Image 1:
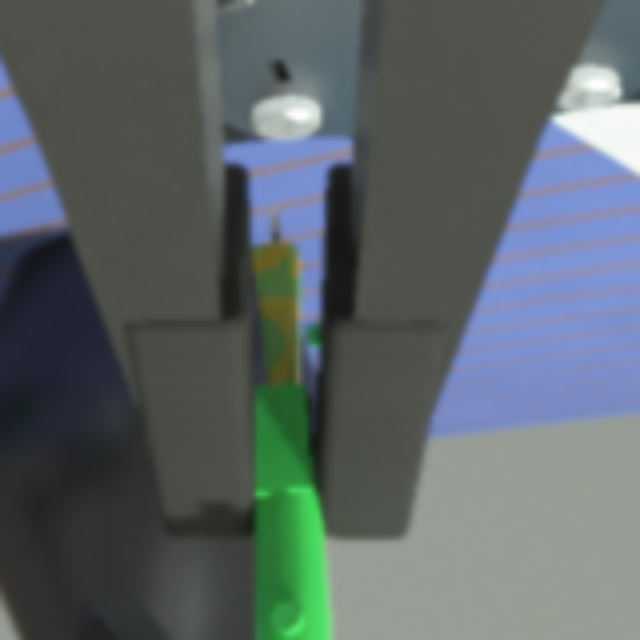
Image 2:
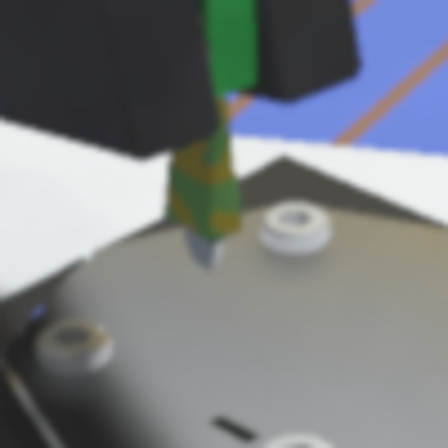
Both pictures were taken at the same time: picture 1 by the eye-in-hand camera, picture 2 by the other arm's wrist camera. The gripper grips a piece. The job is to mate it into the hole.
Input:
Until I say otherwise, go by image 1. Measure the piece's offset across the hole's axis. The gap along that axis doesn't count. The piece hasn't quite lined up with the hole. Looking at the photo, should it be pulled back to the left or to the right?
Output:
It should be pulled back to the right.
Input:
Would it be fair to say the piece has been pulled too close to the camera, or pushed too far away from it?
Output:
pulled
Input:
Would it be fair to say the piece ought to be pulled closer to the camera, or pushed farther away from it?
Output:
pushed
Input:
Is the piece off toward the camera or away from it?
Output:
toward
